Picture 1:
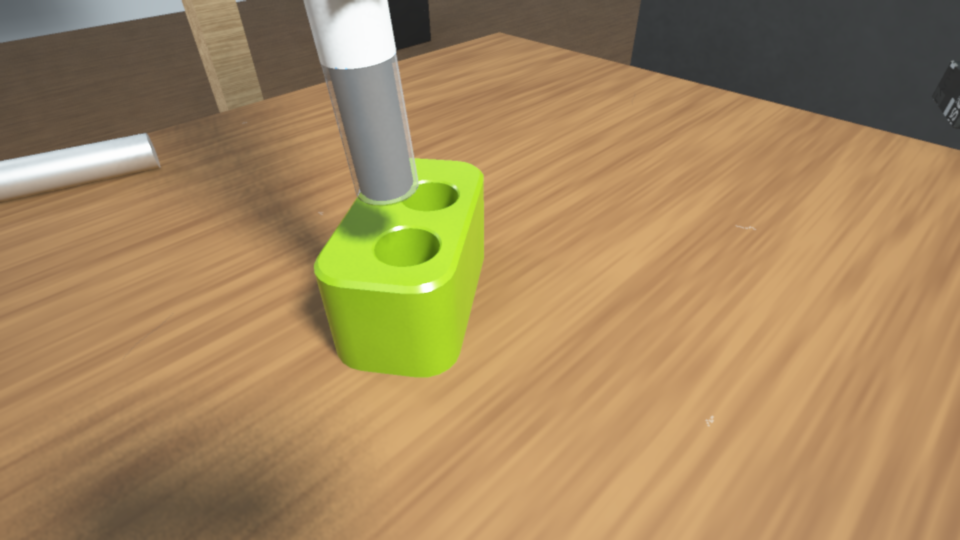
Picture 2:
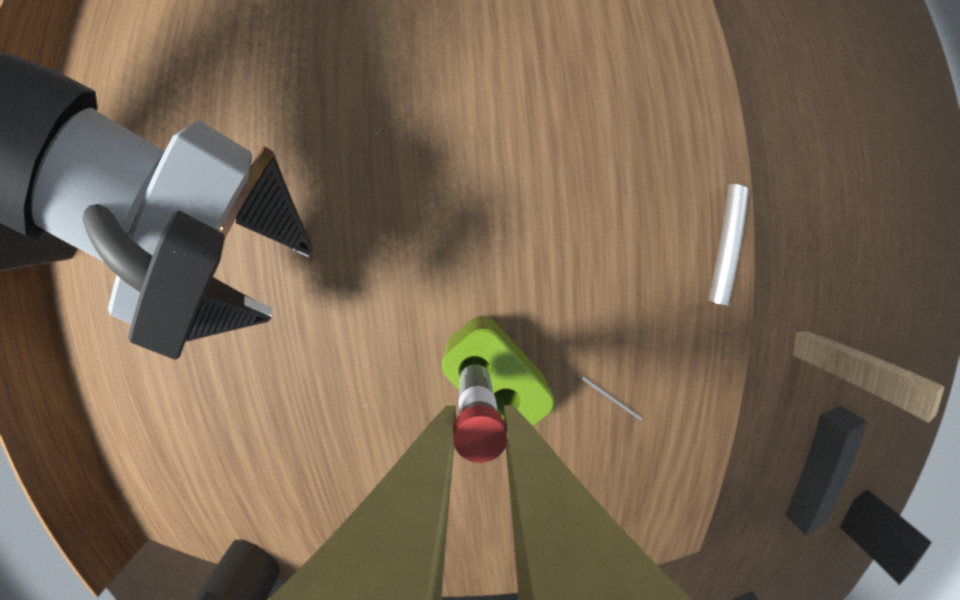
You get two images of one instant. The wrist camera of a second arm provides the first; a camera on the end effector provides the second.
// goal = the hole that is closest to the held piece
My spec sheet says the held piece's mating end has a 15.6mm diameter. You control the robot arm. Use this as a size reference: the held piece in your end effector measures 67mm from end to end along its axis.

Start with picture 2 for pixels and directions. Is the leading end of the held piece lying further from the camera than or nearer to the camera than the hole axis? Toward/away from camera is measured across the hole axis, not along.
Nearer
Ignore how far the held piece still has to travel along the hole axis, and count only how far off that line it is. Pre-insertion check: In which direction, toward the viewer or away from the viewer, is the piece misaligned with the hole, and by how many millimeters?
Toward the viewer, 3.3 mm
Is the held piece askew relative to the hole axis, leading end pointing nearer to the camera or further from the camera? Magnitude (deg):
Further, 3°
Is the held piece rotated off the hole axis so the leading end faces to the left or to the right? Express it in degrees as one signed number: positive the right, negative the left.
-1
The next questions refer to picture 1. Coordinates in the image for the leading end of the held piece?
(388, 190)
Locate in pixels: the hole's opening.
(406, 245)
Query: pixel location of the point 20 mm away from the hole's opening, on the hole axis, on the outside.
(398, 180)
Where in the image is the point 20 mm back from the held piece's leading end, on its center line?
(371, 113)
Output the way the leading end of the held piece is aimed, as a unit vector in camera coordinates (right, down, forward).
[0.07, 0.76, 0.65]
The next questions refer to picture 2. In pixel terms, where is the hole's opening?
(475, 371)
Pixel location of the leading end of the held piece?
(475, 378)
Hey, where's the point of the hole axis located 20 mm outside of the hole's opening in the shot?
(475, 385)
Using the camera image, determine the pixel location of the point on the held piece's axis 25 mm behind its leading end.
(476, 396)
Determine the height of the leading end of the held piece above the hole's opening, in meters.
0.0183 m
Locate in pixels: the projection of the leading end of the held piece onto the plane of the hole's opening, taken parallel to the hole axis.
(475, 365)
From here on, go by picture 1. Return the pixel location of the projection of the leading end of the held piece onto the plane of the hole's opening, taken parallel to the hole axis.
(396, 249)
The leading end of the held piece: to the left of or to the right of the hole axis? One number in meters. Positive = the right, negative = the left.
-0.0030
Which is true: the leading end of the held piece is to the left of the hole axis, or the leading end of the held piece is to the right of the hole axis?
Left
